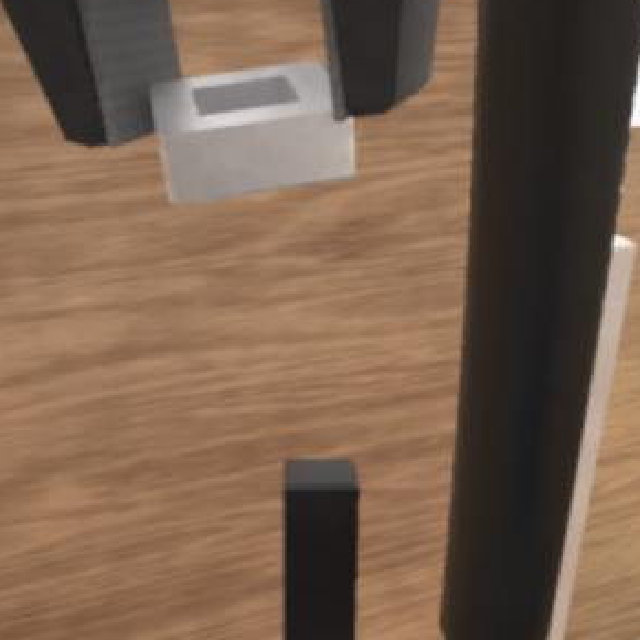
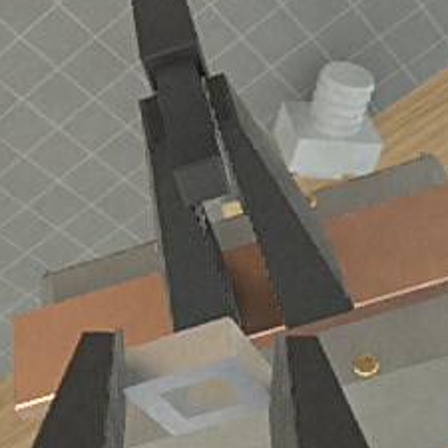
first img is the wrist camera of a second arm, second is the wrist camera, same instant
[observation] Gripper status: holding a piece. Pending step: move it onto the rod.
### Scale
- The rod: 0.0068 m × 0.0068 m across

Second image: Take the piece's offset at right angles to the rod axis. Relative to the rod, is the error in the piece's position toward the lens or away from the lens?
Away from the lens

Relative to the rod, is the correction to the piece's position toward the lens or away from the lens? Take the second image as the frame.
Toward the lens

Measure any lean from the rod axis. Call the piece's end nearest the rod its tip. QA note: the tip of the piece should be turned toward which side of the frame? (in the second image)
Left

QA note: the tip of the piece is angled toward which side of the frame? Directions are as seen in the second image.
Right

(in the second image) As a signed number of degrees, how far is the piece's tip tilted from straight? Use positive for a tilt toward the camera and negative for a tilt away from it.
+15°

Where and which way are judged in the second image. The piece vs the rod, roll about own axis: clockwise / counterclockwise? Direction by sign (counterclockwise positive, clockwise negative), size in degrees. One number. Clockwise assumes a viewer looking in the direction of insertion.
9

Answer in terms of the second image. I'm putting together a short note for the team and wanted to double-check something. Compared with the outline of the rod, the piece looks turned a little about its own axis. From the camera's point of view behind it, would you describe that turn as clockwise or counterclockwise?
Counterclockwise

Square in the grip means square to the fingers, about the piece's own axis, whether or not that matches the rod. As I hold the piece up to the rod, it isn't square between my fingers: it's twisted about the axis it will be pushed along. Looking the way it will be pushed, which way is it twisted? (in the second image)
Counterclockwise

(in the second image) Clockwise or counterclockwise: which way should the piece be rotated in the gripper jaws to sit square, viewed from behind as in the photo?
Clockwise

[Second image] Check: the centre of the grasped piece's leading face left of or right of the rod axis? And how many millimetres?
4.8 mm left

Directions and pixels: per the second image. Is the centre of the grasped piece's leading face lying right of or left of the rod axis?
left

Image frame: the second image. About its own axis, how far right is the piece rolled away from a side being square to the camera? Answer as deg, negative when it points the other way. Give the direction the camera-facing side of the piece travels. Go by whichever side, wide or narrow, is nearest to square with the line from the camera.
-21
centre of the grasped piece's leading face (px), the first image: (252, 162)
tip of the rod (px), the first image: (320, 470)
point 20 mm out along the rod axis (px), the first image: (322, 249)
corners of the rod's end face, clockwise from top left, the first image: (288, 458), (350, 458), (354, 483), (288, 483)
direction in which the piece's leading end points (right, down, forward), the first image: [0.10, 0.80, 0.60]
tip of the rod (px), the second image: (202, 183)
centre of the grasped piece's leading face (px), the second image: (197, 358)
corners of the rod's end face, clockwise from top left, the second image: (176, 172), (216, 159), (228, 193), (188, 205)
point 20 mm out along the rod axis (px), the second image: (223, 274)
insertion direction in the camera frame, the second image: [-0.09, -0.52, 0.85]
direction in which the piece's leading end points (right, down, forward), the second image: [-0.08, -0.73, 0.67]
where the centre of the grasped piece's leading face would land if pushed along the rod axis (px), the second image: (174, 221)
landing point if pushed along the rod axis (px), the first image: (258, 491)
